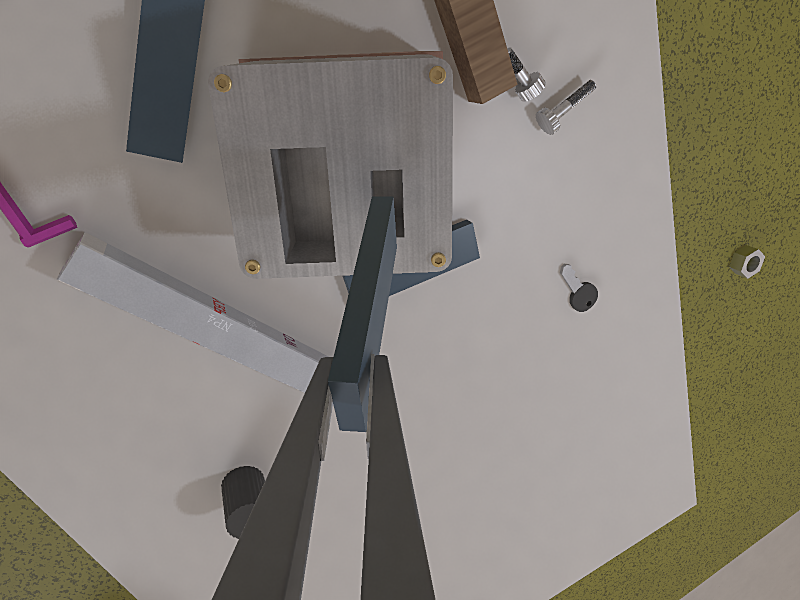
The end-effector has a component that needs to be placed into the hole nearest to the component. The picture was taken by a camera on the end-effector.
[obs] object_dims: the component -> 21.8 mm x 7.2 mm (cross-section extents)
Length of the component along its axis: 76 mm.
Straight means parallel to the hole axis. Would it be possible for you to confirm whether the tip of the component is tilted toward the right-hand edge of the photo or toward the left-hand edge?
It is tilted toward the right-hand edge.
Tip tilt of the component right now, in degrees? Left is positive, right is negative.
-6°
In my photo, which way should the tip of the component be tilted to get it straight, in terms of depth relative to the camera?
Away from the camera
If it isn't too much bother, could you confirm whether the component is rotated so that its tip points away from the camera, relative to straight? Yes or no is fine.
No
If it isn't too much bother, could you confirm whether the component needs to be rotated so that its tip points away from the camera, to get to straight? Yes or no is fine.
Yes
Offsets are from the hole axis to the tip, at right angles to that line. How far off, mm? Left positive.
0.9 mm
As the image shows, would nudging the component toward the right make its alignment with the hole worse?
No
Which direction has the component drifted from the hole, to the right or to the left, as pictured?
It has drifted to the left.
